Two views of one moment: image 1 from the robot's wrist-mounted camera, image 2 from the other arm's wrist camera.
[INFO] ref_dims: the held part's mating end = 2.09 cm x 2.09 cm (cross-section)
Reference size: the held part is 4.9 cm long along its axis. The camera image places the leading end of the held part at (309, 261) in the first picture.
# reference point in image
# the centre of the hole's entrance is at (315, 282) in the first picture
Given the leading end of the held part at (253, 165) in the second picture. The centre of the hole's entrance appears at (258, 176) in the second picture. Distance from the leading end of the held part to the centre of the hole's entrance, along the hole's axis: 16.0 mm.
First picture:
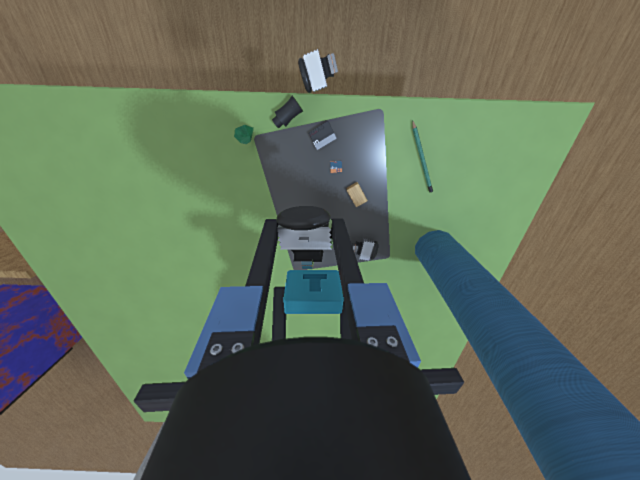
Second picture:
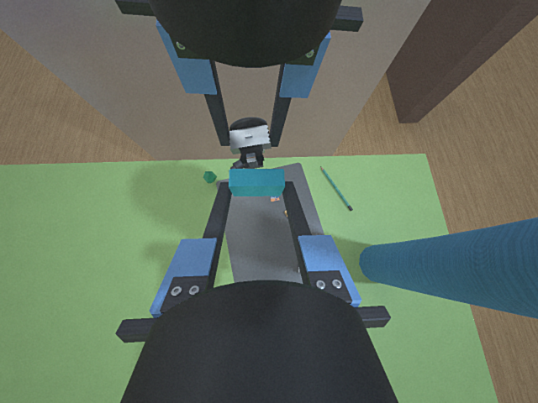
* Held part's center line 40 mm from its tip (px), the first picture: (303, 222)
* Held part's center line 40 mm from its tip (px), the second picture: (248, 131)
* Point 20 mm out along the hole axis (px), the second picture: (258, 158)
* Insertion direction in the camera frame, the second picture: [0.03, 0.98, -0.20]
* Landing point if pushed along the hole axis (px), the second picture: (253, 179)
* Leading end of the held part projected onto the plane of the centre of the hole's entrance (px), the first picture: (309, 275)
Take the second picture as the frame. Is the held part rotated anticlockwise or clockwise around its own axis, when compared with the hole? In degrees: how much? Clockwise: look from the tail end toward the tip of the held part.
Clockwise, 8°
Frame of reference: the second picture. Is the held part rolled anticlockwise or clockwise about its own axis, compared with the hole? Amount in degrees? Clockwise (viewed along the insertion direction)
Clockwise, 8°
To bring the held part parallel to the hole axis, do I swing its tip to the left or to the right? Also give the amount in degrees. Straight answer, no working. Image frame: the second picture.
Left, 6°
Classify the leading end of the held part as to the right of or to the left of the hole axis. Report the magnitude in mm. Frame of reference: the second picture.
Left, 5.3 mm
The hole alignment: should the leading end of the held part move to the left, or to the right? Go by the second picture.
Right
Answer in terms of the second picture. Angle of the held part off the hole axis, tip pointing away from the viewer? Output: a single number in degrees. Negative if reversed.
+1
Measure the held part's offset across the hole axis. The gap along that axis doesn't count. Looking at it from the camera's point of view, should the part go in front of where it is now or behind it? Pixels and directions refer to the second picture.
front
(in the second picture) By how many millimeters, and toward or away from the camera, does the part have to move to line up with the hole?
9.3 mm toward the camera.
